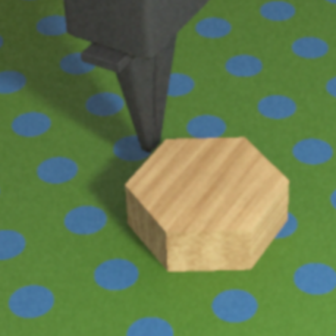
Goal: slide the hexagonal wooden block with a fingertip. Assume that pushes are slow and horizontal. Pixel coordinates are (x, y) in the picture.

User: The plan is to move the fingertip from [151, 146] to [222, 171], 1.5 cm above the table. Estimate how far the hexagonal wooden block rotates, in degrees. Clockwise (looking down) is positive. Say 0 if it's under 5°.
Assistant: 24
